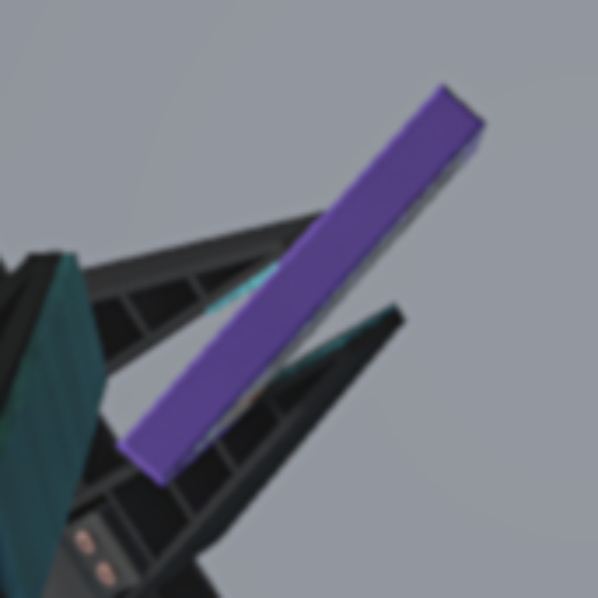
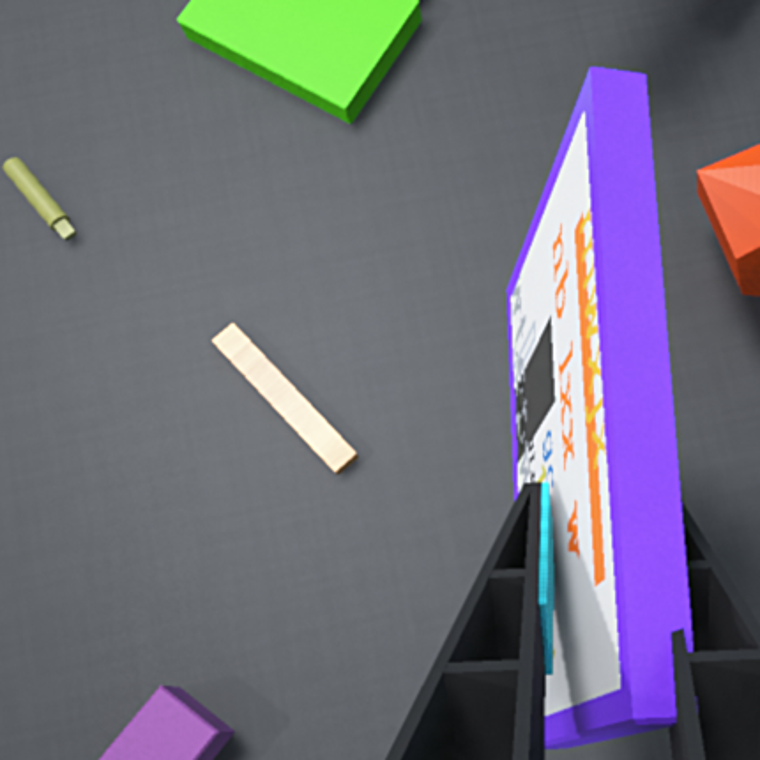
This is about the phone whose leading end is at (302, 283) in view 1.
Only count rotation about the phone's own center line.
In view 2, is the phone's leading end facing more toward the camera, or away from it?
away

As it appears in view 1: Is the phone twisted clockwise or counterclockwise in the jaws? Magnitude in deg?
counterclockwise, 16 degrees

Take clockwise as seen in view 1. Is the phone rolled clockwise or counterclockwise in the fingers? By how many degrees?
counterclockwise, 16 degrees
